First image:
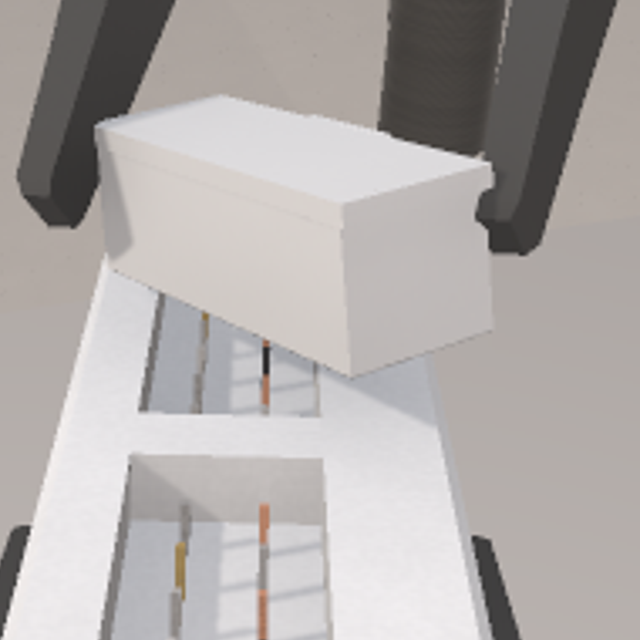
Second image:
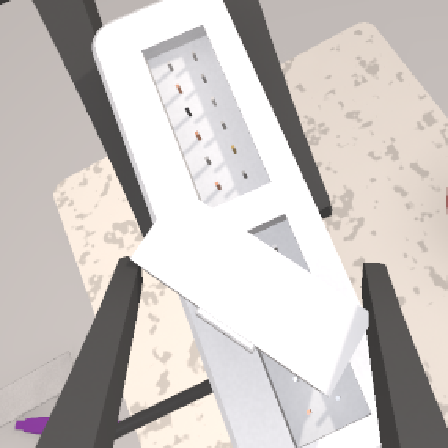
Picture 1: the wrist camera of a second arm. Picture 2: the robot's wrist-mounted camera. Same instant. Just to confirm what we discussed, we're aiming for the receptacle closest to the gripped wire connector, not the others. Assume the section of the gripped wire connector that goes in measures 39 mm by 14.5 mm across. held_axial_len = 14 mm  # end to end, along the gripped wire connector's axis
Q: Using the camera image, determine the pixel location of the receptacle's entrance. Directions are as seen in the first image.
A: (234, 319)
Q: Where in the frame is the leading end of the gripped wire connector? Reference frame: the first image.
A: (285, 299)
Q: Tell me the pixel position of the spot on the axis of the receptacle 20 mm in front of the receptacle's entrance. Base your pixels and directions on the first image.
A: (239, 113)
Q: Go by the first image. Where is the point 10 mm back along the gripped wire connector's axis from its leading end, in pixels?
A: (276, 189)
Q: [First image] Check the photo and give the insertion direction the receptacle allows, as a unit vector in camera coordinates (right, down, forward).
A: [-0.03, 0.98, 0.21]
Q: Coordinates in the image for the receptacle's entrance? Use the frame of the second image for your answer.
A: (290, 325)
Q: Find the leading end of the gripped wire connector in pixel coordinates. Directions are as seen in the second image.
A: (250, 295)
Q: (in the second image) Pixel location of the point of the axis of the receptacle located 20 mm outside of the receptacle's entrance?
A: (281, 315)
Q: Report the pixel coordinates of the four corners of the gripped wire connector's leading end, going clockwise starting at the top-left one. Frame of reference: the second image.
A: (187, 206), (359, 320), (319, 392), (144, 270)
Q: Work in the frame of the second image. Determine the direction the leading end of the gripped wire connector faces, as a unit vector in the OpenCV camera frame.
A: [-0.02, 0.41, 0.91]
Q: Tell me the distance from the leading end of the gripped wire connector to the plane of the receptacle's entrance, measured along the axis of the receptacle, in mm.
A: 5.1 mm
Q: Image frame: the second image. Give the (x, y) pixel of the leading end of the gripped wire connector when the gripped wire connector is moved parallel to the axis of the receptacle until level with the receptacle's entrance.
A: (253, 298)
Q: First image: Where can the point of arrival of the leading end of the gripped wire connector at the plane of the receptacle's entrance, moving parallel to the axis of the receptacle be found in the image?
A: (283, 353)
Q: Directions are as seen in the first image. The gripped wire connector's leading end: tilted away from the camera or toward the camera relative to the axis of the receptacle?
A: Toward
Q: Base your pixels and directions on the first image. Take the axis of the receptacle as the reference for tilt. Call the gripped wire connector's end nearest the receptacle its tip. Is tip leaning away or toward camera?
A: toward
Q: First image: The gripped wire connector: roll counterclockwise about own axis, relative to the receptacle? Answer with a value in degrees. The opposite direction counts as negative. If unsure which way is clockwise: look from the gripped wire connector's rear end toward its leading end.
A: 34
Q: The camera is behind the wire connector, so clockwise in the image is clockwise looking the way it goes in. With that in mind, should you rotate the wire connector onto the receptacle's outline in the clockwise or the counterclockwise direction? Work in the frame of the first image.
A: Rotate it in the clockwise direction.
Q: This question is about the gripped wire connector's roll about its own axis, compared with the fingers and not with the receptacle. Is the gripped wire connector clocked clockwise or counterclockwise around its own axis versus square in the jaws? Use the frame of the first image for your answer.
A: Clockwise
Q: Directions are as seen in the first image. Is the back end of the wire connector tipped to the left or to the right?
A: left
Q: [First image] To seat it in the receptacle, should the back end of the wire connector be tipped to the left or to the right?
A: right
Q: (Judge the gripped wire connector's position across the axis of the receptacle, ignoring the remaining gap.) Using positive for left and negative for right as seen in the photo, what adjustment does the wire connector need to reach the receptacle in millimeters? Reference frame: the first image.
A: +4.5 mm
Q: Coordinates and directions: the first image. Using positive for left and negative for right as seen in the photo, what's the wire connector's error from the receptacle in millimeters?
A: -4.5 mm
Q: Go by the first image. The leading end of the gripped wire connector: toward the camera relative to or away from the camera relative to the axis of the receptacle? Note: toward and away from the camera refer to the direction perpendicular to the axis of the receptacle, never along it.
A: Toward
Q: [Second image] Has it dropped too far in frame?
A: No
